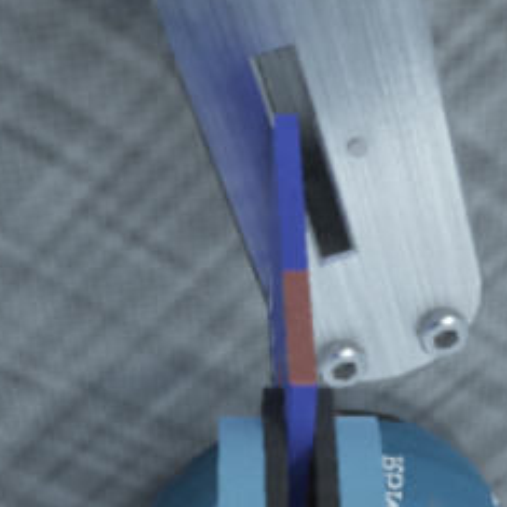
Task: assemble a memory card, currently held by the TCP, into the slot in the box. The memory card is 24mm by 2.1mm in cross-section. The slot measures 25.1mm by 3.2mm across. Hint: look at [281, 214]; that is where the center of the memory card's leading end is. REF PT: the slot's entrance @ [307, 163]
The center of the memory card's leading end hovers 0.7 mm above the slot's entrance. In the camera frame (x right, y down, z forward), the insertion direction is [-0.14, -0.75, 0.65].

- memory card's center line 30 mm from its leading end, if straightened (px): [344, 447]
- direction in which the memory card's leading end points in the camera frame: [-0.01, -0.79, 0.62]
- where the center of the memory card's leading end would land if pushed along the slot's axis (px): [279, 209]
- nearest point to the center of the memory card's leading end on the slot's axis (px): [309, 168]
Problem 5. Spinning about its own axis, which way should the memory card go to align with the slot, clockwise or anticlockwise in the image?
It should go anticlockwise.
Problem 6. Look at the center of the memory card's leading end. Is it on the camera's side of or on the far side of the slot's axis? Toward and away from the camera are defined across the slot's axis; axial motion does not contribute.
far side
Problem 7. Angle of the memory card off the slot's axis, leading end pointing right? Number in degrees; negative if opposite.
8
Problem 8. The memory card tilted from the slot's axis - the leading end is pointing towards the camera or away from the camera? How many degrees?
towards, 1°
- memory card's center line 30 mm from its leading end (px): [296, 460]
